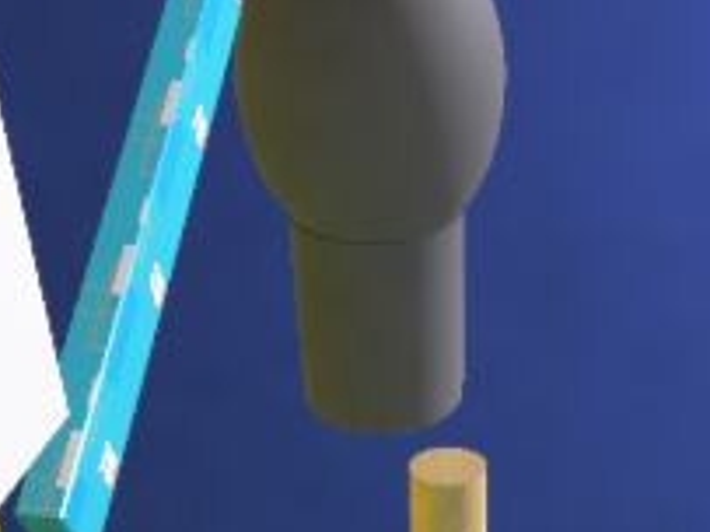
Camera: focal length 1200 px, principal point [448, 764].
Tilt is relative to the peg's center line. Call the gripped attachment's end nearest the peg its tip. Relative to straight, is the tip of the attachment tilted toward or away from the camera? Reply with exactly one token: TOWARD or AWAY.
AWAY
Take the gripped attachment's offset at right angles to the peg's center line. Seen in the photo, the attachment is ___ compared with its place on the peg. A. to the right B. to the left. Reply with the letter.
B
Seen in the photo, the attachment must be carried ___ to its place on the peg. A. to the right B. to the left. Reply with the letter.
A
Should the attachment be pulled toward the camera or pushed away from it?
pulled
